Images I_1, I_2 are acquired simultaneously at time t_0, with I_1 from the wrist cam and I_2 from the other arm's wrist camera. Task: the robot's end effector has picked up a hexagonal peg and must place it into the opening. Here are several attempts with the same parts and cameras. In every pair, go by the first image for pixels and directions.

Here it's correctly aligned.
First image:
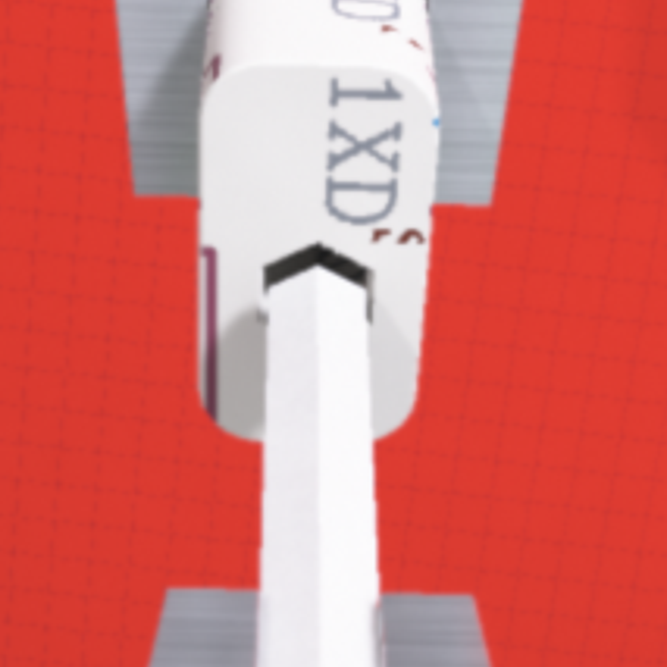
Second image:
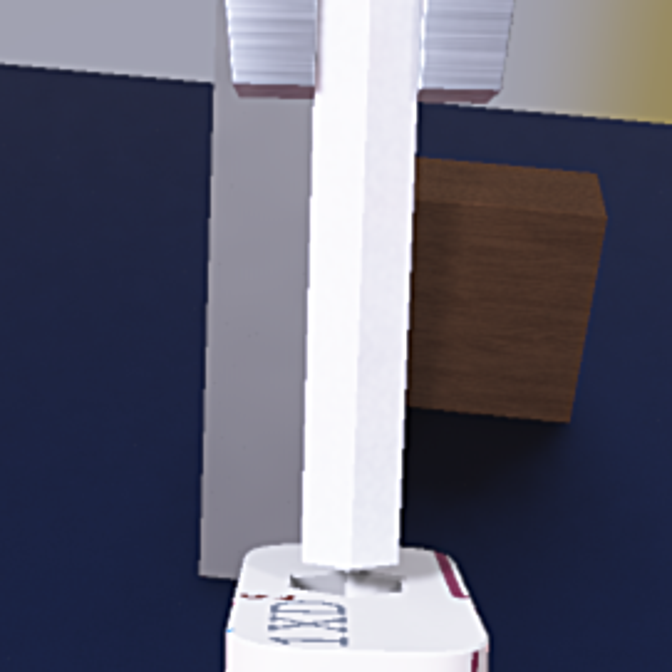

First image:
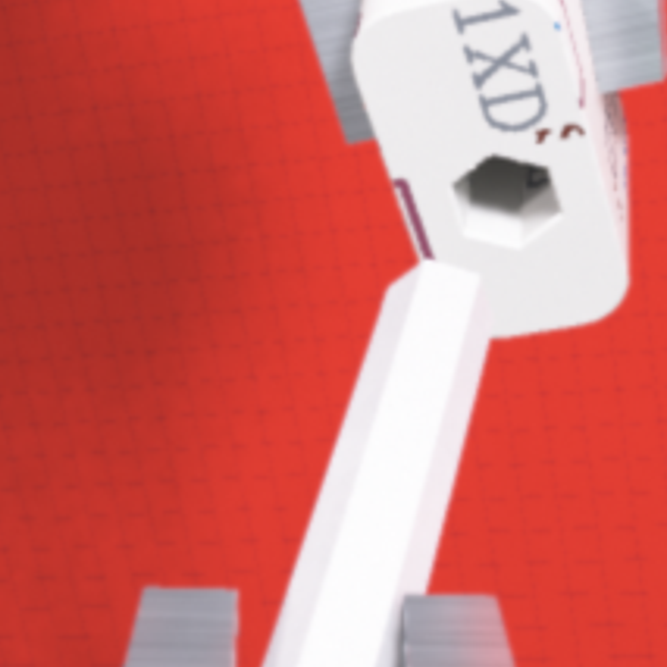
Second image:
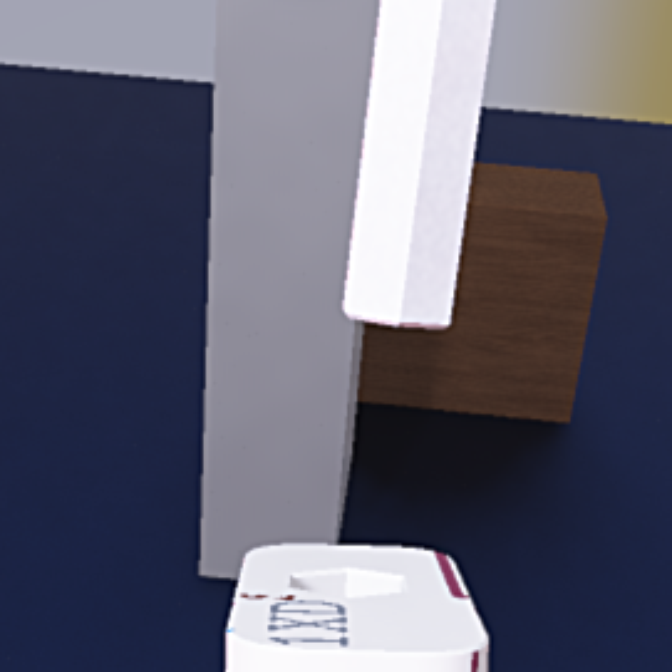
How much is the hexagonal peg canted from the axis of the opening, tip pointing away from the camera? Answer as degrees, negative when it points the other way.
1.4

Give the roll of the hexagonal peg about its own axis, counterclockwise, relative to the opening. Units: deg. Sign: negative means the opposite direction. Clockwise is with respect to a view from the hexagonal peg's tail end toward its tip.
1.0

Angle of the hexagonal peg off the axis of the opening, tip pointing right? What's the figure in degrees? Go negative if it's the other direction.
5.9

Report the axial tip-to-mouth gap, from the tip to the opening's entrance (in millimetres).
20.7 mm
